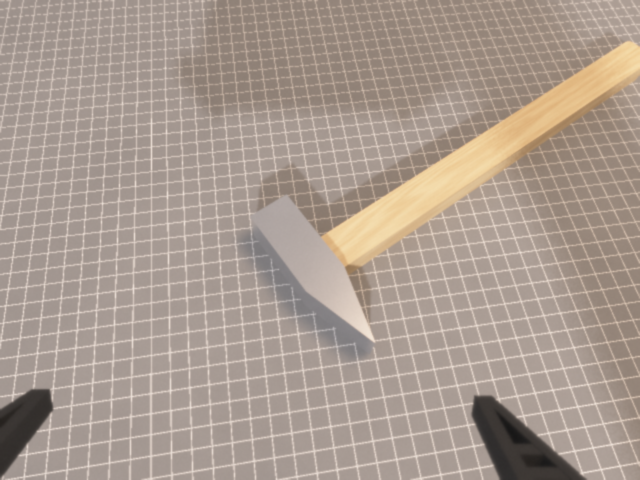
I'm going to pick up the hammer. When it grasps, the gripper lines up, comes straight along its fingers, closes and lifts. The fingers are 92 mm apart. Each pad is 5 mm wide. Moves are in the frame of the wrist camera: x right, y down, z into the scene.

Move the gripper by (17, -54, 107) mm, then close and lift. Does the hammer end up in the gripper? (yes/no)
no
